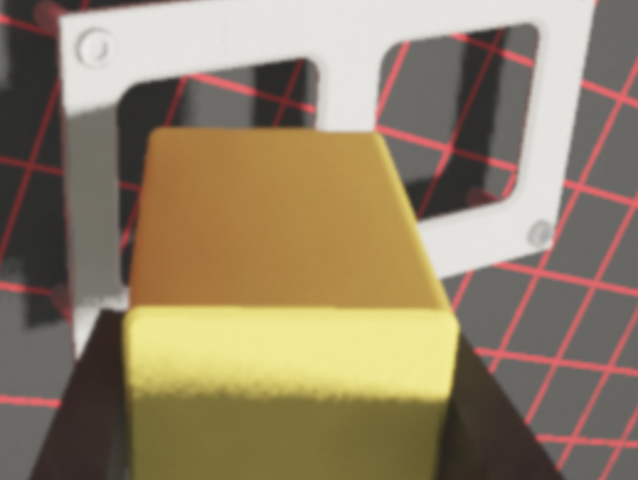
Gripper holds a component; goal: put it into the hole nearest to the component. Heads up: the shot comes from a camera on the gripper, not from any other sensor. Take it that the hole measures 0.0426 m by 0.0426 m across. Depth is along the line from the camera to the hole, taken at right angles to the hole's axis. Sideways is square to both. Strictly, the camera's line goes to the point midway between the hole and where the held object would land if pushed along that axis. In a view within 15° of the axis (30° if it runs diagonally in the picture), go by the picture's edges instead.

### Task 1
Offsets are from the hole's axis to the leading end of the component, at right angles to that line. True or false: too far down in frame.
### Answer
True
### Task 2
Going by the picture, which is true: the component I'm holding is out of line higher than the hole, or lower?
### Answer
lower
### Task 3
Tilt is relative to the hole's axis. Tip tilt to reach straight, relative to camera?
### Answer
21° toward the camera.
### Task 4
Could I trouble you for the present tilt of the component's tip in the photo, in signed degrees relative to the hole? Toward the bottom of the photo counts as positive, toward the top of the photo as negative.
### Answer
-19°
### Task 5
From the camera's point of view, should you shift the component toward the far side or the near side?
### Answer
The far side
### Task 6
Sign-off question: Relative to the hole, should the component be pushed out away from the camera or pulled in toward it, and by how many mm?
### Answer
Out away from the camera, 5 mm
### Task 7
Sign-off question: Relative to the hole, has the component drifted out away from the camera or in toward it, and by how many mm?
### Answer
In toward the camera, 5 mm
